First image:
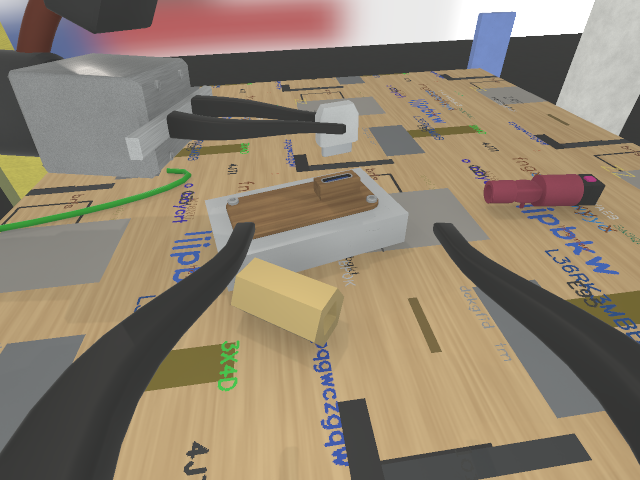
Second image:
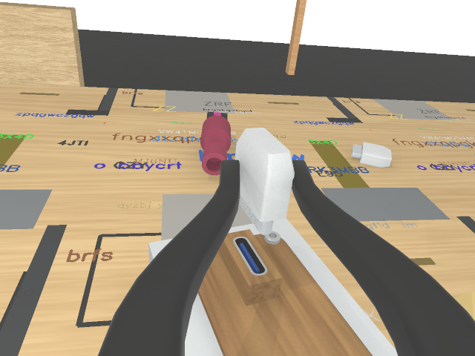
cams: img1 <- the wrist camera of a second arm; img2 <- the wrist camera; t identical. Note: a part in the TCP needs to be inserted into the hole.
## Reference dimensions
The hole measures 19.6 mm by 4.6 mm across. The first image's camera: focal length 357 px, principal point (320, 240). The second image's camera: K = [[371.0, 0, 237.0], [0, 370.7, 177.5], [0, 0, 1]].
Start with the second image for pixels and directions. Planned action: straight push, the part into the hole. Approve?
Yes. It's lined up and straight, so push it straight in.
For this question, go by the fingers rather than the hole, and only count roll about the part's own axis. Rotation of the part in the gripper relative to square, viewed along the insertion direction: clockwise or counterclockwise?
Counterclockwise
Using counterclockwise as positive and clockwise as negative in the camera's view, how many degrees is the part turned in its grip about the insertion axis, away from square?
+22°
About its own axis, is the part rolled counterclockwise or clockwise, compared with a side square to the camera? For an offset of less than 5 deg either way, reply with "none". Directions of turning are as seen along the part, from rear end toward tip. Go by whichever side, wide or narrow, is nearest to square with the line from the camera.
Counterclockwise
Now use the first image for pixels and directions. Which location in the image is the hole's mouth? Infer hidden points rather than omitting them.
(336, 178)
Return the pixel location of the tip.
(336, 153)
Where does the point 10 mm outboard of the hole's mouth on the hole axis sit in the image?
(336, 163)
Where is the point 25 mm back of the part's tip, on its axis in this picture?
(336, 112)
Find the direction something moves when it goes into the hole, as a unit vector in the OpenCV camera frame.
[0.03, 0.78, 0.62]
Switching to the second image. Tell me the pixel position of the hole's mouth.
(249, 254)
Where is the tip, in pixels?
(254, 217)
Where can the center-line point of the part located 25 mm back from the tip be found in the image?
(264, 153)
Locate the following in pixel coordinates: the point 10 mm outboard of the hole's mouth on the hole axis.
(252, 233)
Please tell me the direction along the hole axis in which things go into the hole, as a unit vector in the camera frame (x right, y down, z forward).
[-0.09, 0.86, 0.51]
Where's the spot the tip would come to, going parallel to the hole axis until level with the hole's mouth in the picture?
(249, 255)
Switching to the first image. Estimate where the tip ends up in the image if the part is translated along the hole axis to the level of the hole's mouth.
(336, 178)
